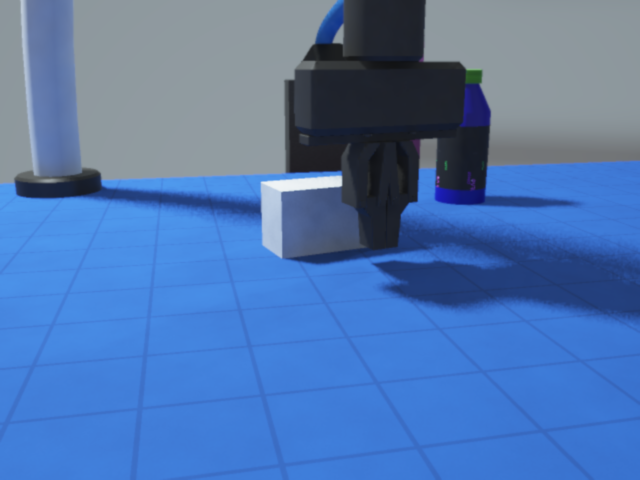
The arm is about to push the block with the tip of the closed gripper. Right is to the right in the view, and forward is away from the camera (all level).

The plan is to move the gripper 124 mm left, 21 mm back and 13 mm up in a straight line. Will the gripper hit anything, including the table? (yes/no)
no
